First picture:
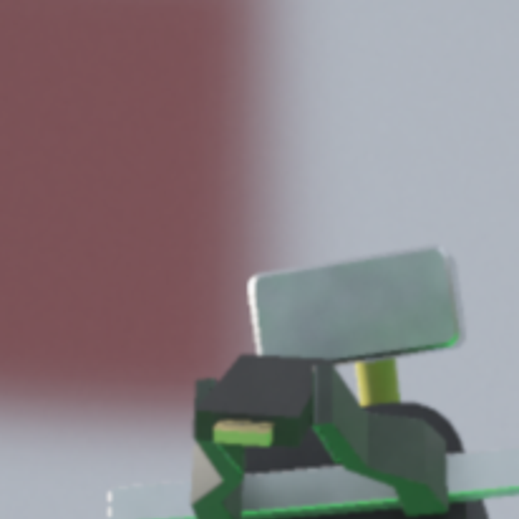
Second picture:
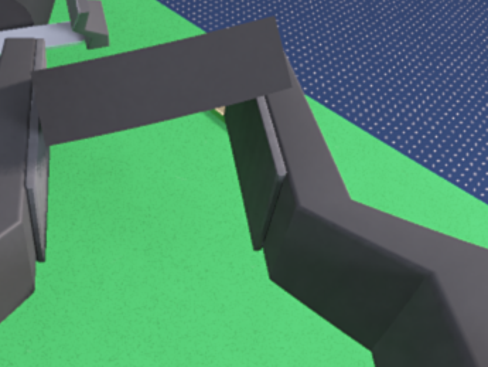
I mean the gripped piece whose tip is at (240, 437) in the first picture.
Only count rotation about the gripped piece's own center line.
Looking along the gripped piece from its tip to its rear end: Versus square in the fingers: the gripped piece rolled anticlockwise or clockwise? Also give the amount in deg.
10.7 degrees clockwise

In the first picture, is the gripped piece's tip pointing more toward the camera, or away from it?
Toward

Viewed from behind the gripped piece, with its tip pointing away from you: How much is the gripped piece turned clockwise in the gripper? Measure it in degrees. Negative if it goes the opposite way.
-10.7

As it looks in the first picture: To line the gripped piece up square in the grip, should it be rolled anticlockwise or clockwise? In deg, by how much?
10.7 degrees anticlockwise
